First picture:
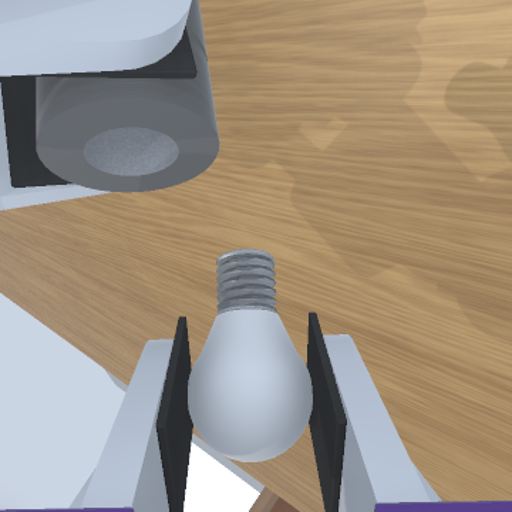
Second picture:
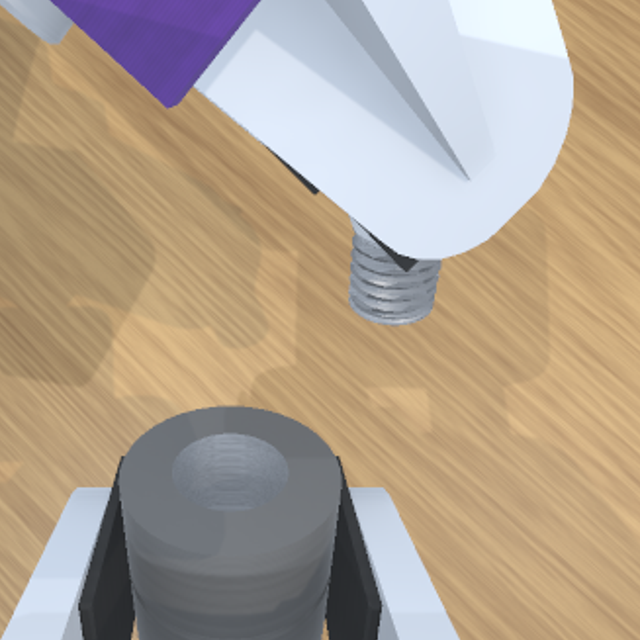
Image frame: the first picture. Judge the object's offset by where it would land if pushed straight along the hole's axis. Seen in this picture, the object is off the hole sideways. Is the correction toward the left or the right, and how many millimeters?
Toward the left, 16.8 mm
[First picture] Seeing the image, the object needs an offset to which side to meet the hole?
The left
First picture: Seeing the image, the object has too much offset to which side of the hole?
The right
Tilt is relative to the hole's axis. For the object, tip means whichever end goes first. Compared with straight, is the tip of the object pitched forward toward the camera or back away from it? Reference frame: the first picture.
The tip is pitched back away from the camera.
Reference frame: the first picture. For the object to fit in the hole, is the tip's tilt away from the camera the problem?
Yes
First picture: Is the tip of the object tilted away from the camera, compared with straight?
Yes
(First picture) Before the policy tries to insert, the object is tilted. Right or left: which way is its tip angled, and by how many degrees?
Right, 7 degrees
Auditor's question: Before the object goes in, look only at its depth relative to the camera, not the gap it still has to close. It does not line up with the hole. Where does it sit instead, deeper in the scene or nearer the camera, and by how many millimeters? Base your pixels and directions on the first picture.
Deeper in the scene, 28.3 mm
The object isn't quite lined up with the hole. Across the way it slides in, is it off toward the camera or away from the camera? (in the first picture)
away
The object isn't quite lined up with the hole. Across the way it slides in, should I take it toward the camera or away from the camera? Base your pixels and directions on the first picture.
toward
